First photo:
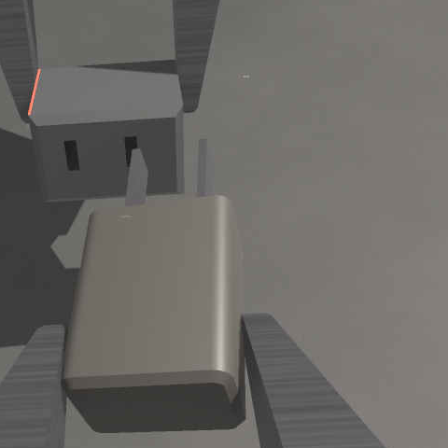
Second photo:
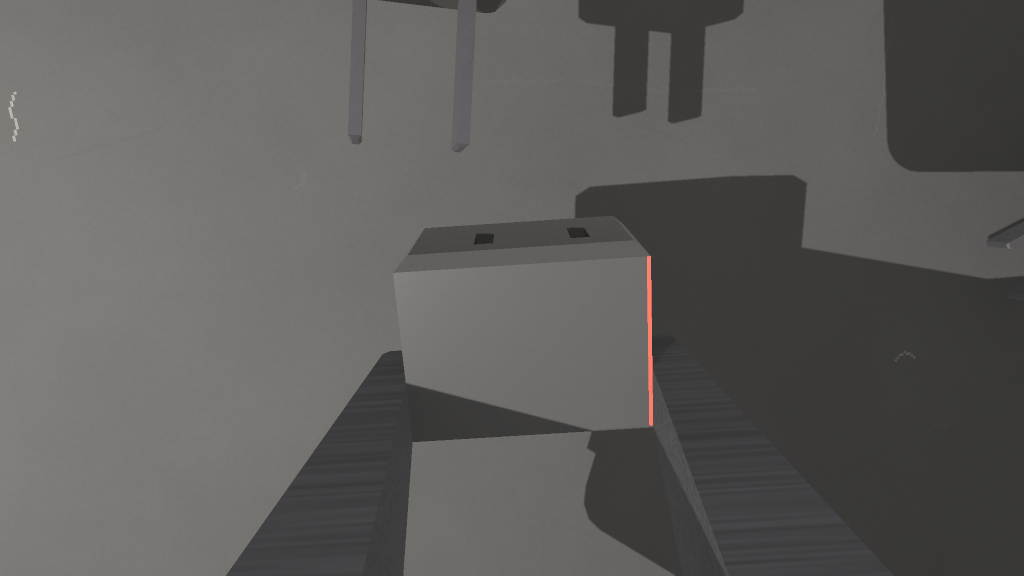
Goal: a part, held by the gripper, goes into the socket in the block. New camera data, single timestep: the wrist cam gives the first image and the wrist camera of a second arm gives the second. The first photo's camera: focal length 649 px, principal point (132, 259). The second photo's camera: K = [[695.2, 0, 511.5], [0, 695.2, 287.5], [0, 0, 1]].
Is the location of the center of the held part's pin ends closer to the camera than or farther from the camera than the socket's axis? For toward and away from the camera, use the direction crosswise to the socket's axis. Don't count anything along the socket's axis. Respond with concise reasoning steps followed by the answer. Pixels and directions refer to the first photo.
The first photo: tip at (172, 155), socket at (101, 154)
The second photo: tip at (408, 145), socket at (531, 235)
Let g be the gap along the axis, d the offset away from the first photo's camera, and s the offset to the right in the first photo
s ≈ 14.2 mm
In the first photo it looks -0.4 mm out along the axis: 0.5 g + 0.86 d - 0.09 s = -0.4
In the second photo it looks 11.8 mm out along the axis: 0.98 g + 0.2 d = 11.8
Solving: g = 13.4 mm, d = -6.8 mm
Final answer: Closer
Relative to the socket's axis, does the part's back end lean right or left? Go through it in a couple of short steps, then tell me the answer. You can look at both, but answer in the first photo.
Tip at (172, 155)
50 mm back along its center line: (154, 394)
If it were straight, that would be at (197, 352)
The difference has a component of 42.0 px left
At about 7.37 px/mm, that's 42.0 / 7.37 = 5.7 mm
Its back end leans asin(5.7 / 50) = 7° that way, so its tip points right
Final answer: Left
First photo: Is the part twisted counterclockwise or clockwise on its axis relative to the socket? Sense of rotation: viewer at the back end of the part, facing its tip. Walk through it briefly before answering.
Across its tip, its midline runs from (136, 160) to (210, 149)
Matched to the socket, that would run from (135, 154) to (210, 155)
So it's rolled about 11° counterclockwise
Final answer: Counterclockwise
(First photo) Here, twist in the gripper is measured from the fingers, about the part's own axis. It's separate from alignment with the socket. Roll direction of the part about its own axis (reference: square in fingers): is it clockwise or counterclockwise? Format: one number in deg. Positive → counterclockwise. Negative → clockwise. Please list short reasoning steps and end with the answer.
Across its tip, its midline runs from (136, 160) to (210, 149)
Square in the fingers, that would run from (135, 154) to (210, 155)
So it's rolled about 12° counterclockwise
Final answer: +12
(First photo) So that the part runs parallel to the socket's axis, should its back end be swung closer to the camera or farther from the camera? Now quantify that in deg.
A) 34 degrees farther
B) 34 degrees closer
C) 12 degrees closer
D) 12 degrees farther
C
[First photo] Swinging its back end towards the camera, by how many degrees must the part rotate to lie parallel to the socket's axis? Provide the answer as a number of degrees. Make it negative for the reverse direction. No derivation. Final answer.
+12
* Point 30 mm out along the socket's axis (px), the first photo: (98, 240)
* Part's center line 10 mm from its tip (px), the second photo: (411, 62)
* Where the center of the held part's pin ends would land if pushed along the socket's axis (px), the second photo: (419, 252)
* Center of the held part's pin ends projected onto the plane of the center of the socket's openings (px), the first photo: (168, 121)
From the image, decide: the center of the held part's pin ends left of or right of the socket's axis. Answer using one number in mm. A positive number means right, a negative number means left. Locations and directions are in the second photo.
-14.8
